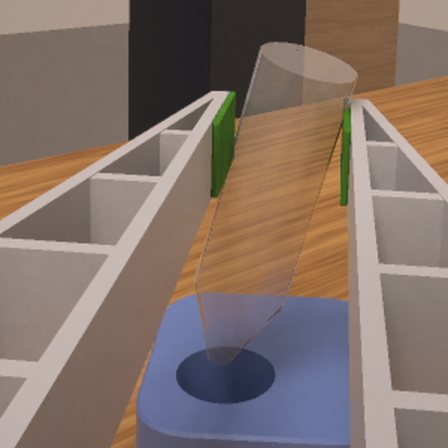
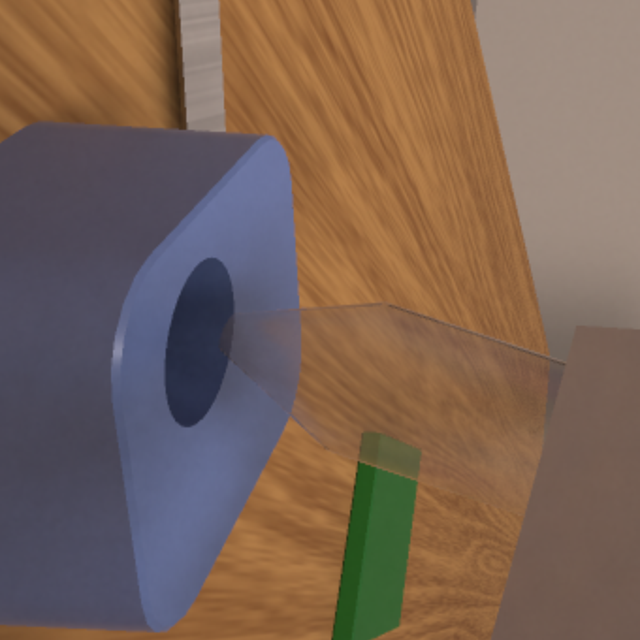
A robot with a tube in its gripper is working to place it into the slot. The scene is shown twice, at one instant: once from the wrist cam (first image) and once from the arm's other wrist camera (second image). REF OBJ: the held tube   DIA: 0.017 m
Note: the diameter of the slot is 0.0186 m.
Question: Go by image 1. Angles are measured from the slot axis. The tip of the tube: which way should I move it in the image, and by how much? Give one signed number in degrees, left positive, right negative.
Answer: -13°

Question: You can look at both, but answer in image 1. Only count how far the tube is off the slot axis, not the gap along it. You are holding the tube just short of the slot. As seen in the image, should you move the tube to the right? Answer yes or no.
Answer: Yes

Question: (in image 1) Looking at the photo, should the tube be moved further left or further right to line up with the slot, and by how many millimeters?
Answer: Further right, 1.4 mm

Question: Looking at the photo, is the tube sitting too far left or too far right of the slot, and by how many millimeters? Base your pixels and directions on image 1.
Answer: Too far left, 1.4 mm

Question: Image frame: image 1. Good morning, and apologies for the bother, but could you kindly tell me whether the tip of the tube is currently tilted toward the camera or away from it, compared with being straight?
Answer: Away
